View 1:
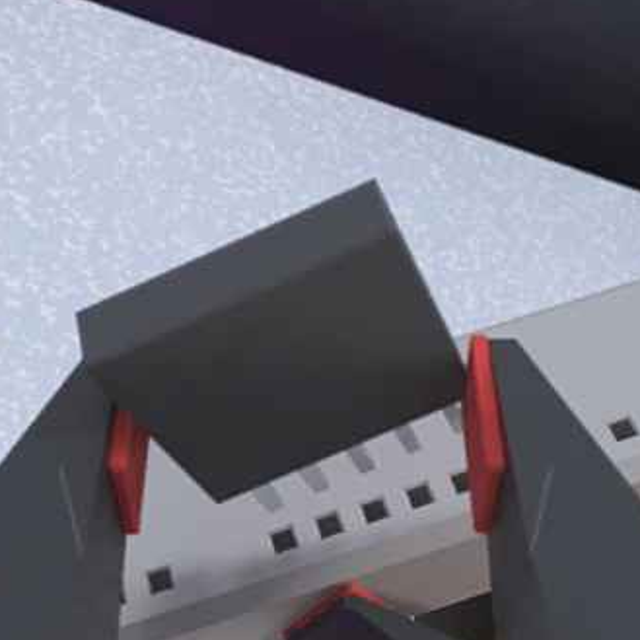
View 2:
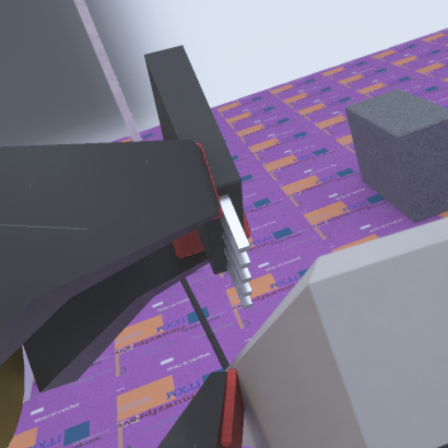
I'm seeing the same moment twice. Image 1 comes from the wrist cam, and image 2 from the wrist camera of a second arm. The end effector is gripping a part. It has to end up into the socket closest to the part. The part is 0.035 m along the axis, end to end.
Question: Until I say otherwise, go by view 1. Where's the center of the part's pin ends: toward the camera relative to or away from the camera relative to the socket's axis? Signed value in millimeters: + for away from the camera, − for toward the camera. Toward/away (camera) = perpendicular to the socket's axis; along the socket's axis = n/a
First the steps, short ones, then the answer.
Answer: View 1: tip at (366, 465), socket at (374, 509)
View 2: tip at (246, 280), socket at (268, 337)
Let g be the gap along the axis, d the offset away from view 1's camera, and s the offset to the right in view 1
s ≈ -0.1 mm
In view 1 it looks 4.4 mm out along the axis: 0.49 g + 0.87 d = 4.4
In view 2 it looks 9.4 mm out along the axis: 1.0 g + 0.08 s = 9.4
Solving: g = 9.4 mm, d = -0.2 mm
So: -0.2

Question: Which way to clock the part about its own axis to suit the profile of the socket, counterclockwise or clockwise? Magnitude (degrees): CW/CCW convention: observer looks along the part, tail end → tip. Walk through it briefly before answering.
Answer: Across its tip, its midline runs from (268, 507) to (467, 422)
Matched to the socket, that would run from (269, 511) to (465, 418)
So it's rolled about 3° clockwise
So: 3° counterclockwise

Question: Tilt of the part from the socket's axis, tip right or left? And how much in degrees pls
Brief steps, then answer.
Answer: Tip at (366, 465)
30 mm back along its center line: (253, 306)
If it were straight, that would be at (339, 270)
The difference has a component of 89.8 px left
At about 12.36 px/mm, that's 89.8 / 12.36 = 7.3 mm
Its tail end leans asin(7.3 / 30) = 14° that way, so its tip points right
So: 14° right

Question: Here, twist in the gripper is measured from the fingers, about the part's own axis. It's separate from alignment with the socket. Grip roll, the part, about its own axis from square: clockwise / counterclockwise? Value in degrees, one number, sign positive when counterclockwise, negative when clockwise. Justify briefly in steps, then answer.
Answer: Across its tip, its midline runs from (268, 507) to (467, 422)
Square in the fingers, that would run from (265, 482) to (473, 447)
So it's rolled about 15° counterclockwise
So: 15

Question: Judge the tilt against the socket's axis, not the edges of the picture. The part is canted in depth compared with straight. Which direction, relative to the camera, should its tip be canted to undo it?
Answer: Toward the camera

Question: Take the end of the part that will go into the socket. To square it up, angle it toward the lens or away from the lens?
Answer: Toward the lens

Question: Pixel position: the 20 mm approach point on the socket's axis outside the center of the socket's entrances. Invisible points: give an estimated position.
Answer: (359, 403)

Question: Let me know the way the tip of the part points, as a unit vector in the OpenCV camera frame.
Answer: [0.33, 0.55, 0.76]

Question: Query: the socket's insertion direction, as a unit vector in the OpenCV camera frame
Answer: [0.10, 0.65, 0.75]

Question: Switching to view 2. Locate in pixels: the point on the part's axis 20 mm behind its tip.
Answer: (203, 177)

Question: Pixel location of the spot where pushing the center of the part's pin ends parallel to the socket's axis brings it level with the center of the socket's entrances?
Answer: (266, 338)

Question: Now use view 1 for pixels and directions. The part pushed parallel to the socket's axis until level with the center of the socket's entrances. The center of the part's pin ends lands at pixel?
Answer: (373, 512)

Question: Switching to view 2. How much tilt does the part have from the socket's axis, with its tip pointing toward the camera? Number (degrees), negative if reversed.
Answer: 14
